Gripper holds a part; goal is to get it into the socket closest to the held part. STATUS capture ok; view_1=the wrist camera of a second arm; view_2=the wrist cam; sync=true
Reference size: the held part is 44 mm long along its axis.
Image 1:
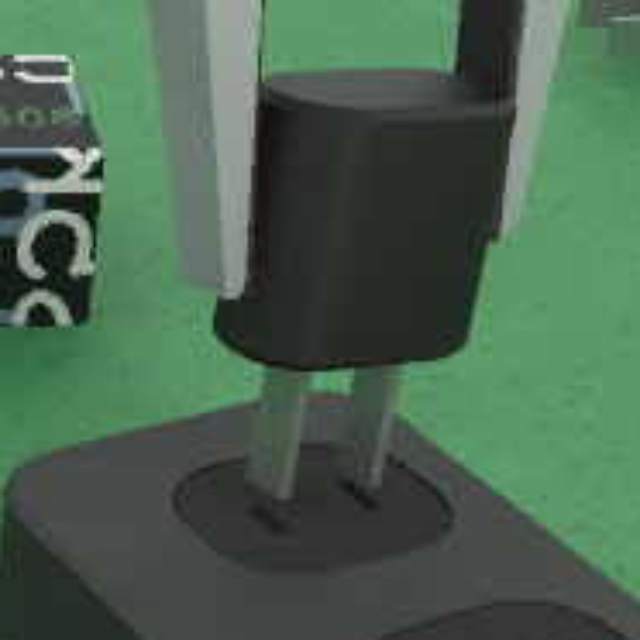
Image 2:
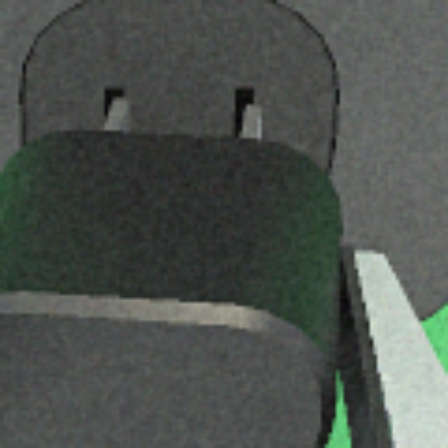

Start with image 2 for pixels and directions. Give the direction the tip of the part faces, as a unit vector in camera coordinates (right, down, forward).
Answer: [0.12, -0.57, 0.81]

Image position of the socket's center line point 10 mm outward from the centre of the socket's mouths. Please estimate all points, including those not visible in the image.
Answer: [181, 157]

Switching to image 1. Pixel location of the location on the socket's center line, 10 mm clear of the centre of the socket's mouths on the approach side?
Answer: [326, 429]

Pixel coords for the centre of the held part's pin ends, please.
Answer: [312, 486]

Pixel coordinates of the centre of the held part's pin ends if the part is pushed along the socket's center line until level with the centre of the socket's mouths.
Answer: [308, 508]

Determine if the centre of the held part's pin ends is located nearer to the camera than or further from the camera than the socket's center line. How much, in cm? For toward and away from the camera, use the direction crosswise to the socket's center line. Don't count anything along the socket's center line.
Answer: Nearer, 0.06 cm

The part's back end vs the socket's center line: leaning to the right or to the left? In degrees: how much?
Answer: Right, 1°

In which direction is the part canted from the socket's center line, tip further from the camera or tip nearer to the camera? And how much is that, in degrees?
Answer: Nearer, 10°

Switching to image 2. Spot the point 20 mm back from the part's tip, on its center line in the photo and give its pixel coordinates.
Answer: [163, 235]

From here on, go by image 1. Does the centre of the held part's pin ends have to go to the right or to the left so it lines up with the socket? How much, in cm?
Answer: Right, 0.05 cm

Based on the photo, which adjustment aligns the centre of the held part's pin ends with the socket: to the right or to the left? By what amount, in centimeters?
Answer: Right, 0.05 cm

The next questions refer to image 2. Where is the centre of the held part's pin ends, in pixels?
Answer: [187, 130]

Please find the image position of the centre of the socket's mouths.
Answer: [179, 121]

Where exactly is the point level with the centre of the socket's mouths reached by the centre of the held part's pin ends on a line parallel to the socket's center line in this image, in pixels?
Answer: [186, 120]

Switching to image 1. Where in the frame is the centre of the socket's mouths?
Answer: [312, 506]

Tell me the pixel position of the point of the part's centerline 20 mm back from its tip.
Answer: [344, 313]

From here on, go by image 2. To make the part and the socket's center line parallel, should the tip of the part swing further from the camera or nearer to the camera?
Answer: Further

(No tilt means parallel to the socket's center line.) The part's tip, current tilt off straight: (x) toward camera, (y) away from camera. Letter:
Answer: x

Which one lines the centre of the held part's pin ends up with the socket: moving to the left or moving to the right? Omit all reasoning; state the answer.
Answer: Left
